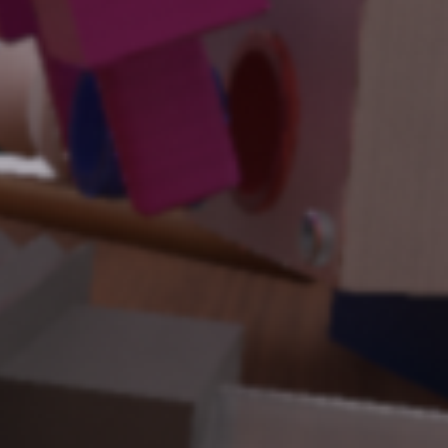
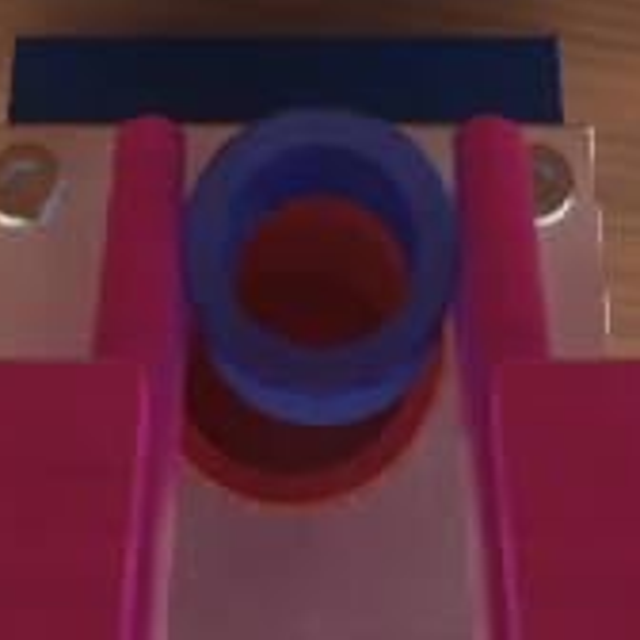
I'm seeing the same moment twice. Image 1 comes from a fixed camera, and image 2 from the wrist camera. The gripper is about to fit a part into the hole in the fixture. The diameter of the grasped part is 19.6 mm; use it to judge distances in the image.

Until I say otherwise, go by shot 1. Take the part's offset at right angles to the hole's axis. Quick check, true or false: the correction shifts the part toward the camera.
True
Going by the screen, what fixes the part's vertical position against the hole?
Bring it higher
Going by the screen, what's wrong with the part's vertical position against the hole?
It's low
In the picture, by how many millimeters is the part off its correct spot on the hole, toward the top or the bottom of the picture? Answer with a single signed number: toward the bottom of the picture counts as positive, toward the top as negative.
+2.2 mm
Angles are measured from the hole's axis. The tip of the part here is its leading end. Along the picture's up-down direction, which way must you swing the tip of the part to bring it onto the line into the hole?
Upward
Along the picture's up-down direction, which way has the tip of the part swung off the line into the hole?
Downward
